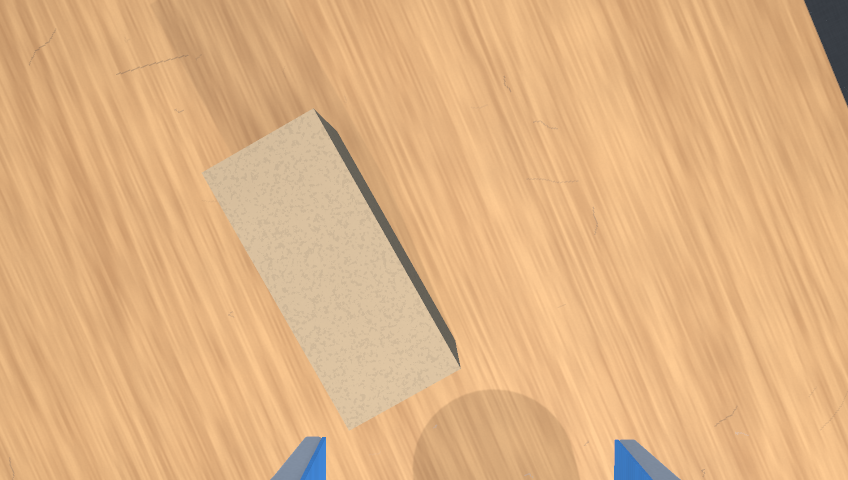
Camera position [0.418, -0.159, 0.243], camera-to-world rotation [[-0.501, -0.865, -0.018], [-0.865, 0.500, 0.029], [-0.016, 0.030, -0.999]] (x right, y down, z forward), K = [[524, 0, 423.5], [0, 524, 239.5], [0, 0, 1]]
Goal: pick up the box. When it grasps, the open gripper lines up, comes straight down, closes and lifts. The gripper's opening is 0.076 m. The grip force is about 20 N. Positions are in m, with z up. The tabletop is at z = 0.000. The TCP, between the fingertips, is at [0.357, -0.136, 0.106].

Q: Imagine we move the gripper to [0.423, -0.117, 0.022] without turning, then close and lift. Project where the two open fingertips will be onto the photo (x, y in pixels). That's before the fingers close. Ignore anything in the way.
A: [249, 264] and [428, 264]

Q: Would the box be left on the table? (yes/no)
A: no

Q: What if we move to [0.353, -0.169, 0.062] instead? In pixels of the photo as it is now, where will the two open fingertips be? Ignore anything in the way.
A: [439, 371] and [659, 373]

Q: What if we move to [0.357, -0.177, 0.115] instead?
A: [462, 400] and [772, 402]

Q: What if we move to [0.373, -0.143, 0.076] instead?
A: [339, 369] and [575, 370]

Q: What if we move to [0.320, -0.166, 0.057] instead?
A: [477, 449] and [691, 451]
